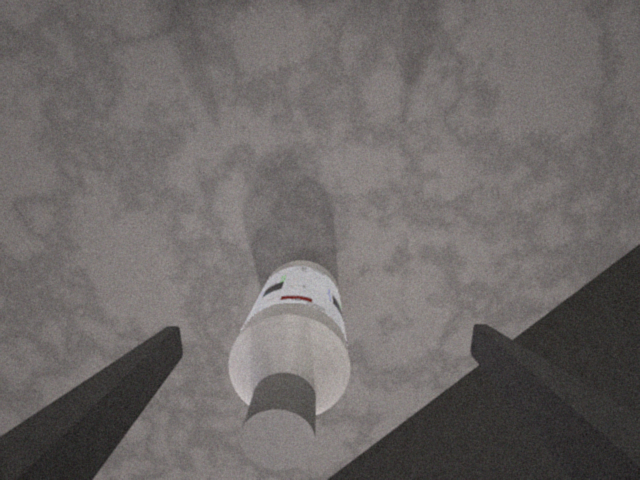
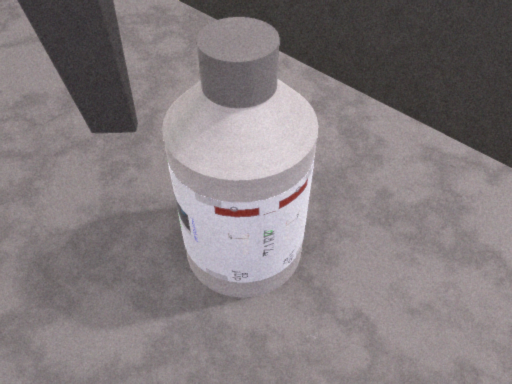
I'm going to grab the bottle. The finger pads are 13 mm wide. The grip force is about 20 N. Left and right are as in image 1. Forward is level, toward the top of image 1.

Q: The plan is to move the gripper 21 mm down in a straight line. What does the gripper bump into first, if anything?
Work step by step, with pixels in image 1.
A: Path of the gripper's tip: (326, 339) to (325, 311)
Height above the table: 117 mm to 96 mm
Nothing is in the way.
Answer: Nothing
